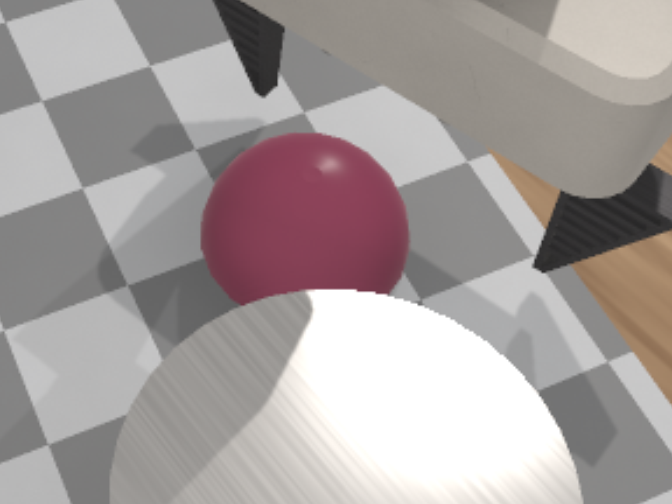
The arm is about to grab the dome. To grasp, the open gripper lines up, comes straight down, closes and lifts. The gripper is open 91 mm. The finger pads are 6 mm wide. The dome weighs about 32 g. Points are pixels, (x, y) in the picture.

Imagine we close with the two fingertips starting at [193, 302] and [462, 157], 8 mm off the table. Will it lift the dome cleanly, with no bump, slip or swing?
Yes
